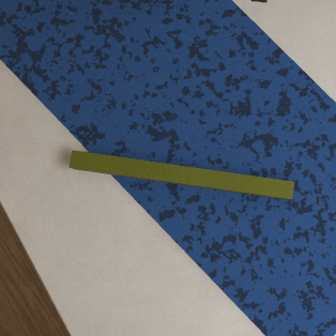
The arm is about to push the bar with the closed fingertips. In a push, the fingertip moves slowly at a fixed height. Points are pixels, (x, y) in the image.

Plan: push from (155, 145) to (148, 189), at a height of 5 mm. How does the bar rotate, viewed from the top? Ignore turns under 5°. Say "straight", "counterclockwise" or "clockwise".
counterclockwise
